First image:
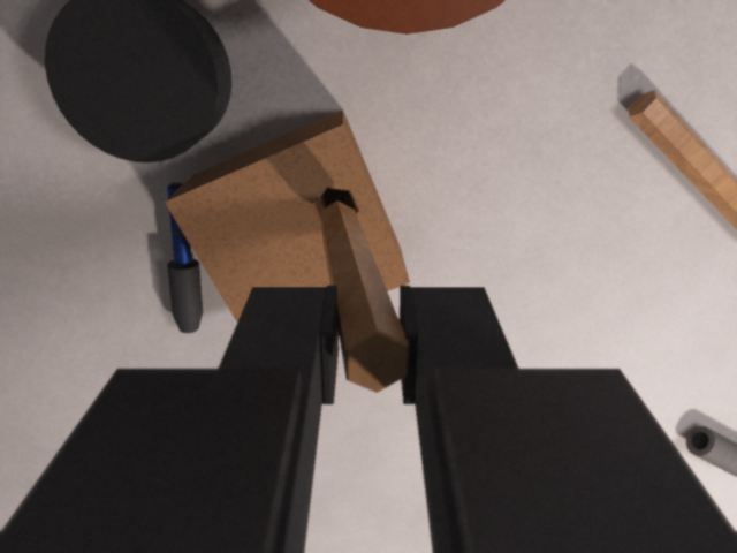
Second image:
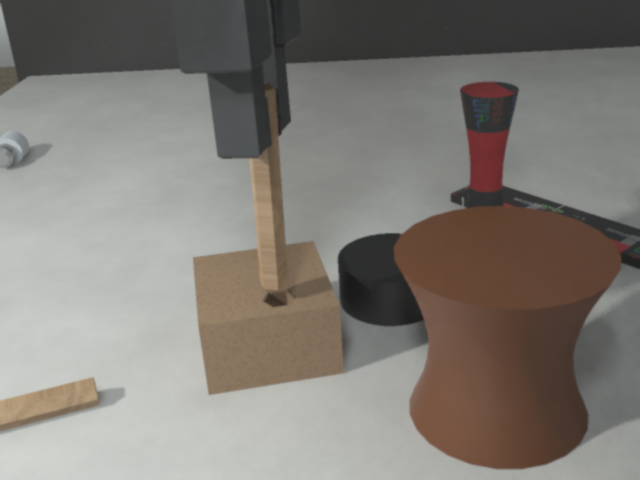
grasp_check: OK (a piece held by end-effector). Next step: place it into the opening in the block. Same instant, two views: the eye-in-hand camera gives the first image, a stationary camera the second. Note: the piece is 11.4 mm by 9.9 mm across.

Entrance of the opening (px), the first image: [335, 207]
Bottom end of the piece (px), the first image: [337, 219]
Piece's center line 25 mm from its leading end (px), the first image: [345, 247]
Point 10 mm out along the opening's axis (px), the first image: [335, 218]
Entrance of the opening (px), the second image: [279, 298]
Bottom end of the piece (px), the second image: [274, 283]
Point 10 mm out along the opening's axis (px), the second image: [277, 276]
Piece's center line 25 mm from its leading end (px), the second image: [270, 228]
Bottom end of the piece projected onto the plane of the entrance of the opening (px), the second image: [276, 298]
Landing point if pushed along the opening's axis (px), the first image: [337, 212]

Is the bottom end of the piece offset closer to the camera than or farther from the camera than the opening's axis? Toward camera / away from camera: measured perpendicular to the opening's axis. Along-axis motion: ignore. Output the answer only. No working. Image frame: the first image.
Farther

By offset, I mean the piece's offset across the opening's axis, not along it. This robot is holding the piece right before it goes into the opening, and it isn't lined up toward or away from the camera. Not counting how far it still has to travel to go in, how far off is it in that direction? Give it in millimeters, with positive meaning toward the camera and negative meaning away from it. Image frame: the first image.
-1.4 mm

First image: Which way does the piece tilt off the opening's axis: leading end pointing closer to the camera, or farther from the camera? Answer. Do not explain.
Farther

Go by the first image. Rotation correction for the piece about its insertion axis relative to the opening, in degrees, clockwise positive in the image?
-22

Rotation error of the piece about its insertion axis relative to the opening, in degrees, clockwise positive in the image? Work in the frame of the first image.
+22

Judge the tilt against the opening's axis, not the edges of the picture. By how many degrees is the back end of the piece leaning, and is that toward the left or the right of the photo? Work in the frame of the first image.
5°, toward the right.

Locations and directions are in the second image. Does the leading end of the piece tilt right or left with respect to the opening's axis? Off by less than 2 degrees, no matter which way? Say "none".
none
